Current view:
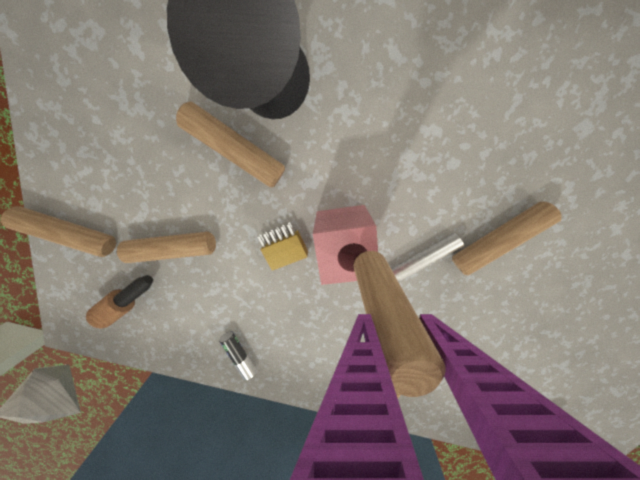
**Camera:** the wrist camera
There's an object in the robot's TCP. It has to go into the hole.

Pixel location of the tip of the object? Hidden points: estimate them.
[369, 264]
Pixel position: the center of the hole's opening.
[353, 257]
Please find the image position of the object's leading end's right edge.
[382, 261]
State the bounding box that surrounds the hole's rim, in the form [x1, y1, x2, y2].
[337, 243, 369, 271]
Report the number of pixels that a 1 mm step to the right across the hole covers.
1.7
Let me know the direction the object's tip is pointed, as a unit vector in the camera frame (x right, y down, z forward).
[0.00, -0.37, 0.93]
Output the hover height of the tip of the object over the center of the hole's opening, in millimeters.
9.4 mm
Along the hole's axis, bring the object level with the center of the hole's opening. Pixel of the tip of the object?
[367, 257]
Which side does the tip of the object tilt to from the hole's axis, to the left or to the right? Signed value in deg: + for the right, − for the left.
-2
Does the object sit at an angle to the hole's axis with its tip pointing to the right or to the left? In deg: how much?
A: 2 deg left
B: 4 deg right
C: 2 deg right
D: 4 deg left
A
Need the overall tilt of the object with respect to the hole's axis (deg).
2 deg
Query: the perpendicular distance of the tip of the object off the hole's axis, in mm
8.3 mm
